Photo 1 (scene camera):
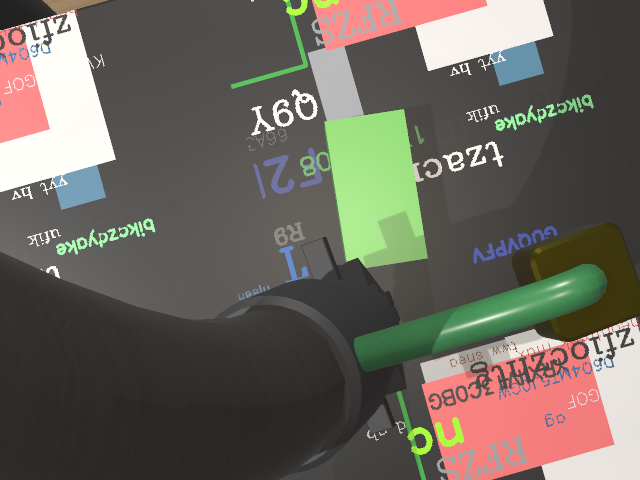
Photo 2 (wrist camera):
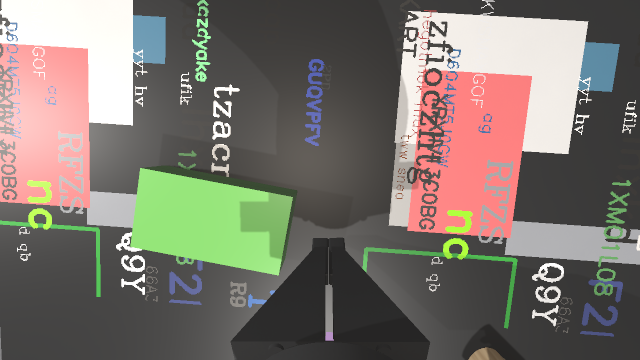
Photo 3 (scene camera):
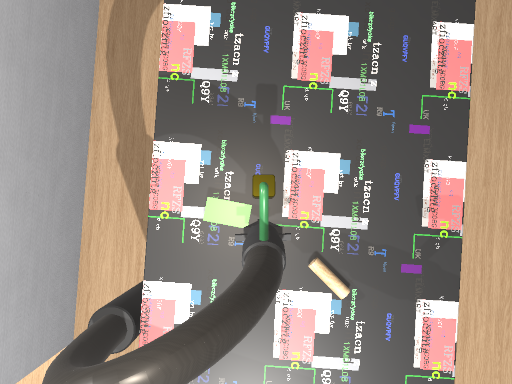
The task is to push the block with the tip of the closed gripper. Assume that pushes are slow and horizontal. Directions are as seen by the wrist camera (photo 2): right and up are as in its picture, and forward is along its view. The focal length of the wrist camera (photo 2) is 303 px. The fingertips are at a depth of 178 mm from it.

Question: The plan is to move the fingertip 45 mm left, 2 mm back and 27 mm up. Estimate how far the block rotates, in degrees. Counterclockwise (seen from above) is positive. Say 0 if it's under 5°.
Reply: 15

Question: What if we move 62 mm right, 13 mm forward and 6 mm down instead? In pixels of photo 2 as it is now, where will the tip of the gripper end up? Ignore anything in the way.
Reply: (426, 248)

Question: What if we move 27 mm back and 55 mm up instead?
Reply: (330, 143)
